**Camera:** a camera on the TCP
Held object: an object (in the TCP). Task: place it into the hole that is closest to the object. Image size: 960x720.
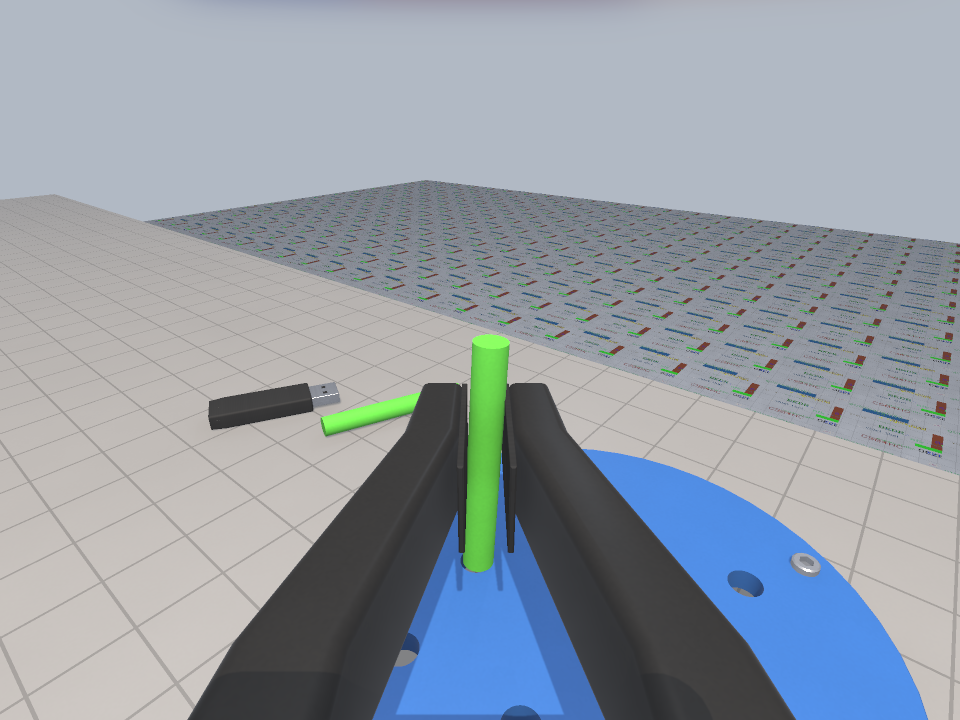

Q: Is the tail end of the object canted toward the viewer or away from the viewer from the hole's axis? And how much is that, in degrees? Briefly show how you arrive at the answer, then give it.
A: If it were straight, the object would be seen about 44° from end-on
It's seen about 46° from end-on
Its tail end leans 46 - 44 = 2° away from the viewer, so its lower end points toward the viewer
=> away, 2°

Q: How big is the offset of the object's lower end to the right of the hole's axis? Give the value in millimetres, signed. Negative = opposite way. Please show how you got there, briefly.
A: Lower end at (478, 560), hole at (476, 560)
Gap along the axis ≈ 0.4 mm
Pushed straight in, it lands at (478, 561)
Its miss has a component of 1.9 px to the right
Scale that way ≈ 3.81 px/mm
Offset = 1.9 / 3.81 = 0.5 mm
=> 0.5

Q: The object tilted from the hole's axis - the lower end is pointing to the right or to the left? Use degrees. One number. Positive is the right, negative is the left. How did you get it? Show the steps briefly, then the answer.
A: Lower end at (478, 560)
50 mm back along its center line: (488, 390)
If it were straight, that would be at (477, 393)
The difference has a component of 10.4 px to the right
At about 4.48 px/mm, that's 10.4 / 4.48 = 2.3 mm
Its tail end leans asin(2.3 / 50) = 3° that way, so its lower end points to the left
=> -3
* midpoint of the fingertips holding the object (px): (485, 421)
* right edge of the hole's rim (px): (492, 560)
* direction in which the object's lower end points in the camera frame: [-0.05, 0.91, 0.41]
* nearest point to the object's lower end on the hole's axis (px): (476, 559)
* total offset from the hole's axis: 0.6 mm
